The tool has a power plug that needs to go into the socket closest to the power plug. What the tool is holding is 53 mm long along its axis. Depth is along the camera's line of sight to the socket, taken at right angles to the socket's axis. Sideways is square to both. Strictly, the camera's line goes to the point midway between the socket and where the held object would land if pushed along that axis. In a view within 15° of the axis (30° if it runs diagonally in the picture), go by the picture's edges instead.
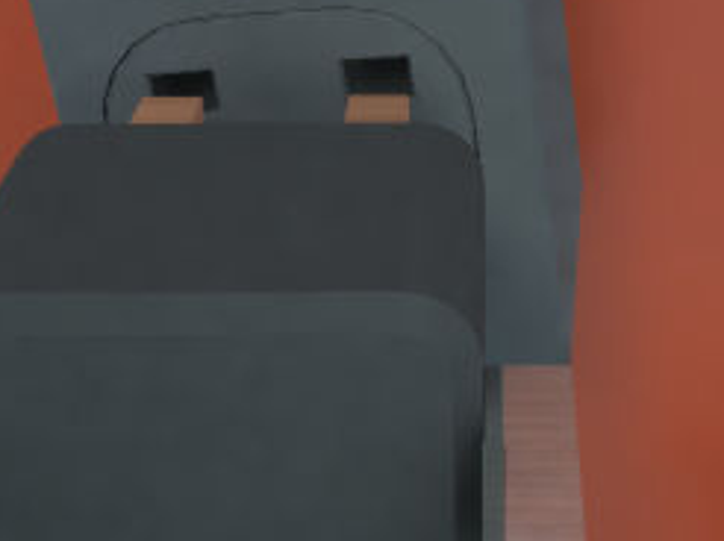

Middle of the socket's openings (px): (294, 163)
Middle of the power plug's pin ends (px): (282, 189)
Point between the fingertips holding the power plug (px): (220, 428)
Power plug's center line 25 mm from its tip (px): (250, 313)
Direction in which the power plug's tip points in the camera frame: [0.01, -0.40, 0.92]
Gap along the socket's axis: 6 mm
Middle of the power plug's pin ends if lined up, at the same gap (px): (283, 187)
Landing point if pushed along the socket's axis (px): (292, 166)
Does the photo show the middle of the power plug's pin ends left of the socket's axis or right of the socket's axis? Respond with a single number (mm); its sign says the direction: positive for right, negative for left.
0
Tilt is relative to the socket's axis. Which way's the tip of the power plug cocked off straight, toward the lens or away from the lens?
Away
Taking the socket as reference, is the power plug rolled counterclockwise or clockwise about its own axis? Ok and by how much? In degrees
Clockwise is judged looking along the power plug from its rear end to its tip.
6° clockwise
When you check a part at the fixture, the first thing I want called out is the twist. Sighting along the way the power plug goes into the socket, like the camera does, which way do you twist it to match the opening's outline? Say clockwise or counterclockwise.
counterclockwise
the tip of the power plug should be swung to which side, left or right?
right
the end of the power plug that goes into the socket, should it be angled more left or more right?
right
